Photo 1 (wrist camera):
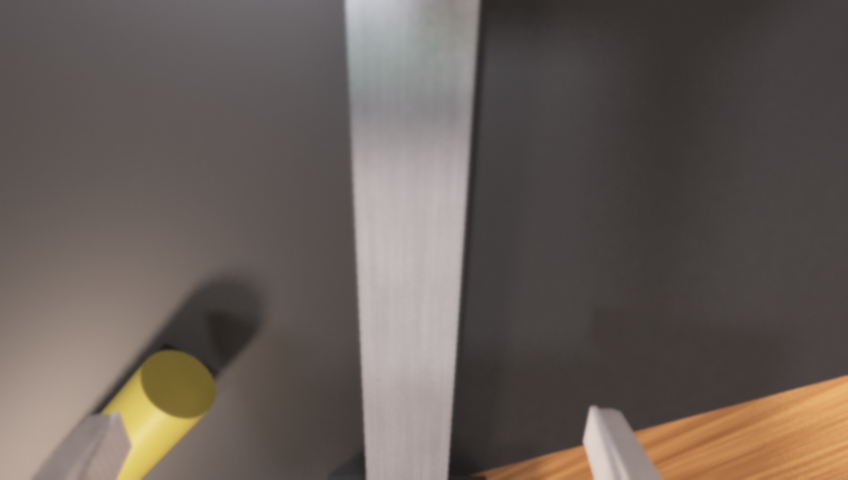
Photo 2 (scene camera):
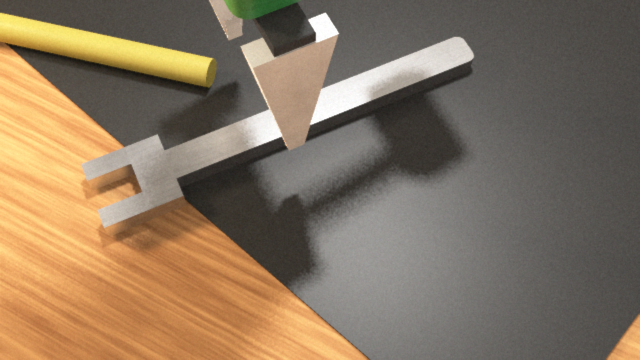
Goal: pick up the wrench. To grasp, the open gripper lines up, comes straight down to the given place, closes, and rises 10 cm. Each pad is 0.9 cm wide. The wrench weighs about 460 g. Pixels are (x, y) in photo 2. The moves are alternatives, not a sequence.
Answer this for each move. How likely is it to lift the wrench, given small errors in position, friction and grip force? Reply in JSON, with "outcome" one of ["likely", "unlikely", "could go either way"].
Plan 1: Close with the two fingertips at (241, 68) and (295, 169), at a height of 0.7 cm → {"outcome": "likely"}
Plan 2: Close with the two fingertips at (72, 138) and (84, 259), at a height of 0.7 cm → {"outcome": "unlikely"}
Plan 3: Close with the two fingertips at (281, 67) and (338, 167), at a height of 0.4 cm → {"outcome": "likely"}
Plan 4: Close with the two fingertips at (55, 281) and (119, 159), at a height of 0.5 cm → {"outcome": "unlikely"}
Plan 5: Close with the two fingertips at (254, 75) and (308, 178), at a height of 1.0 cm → {"outcome": "could go either way"}
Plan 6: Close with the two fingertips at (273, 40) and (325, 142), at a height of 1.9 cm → {"outcome": "unlikely"}
